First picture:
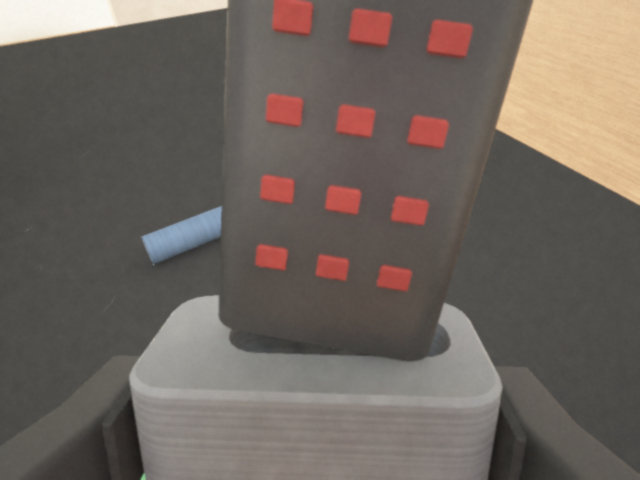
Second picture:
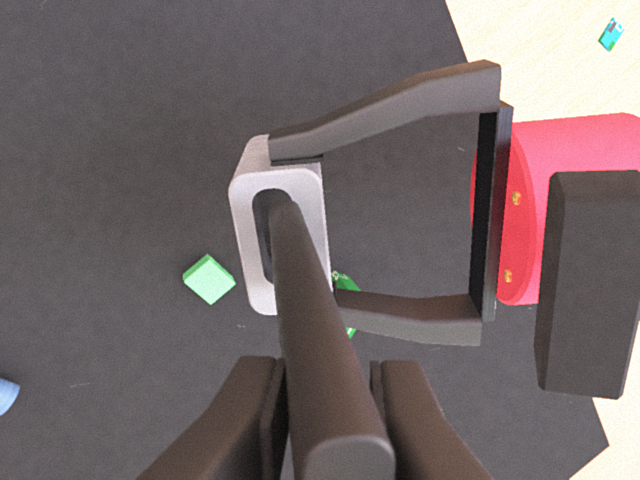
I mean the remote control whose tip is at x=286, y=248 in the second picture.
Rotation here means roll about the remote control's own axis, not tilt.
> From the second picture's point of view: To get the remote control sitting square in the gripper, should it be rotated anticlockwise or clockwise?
clockwise

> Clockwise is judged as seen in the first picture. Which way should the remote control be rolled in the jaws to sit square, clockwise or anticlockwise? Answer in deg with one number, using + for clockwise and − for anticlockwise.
+2
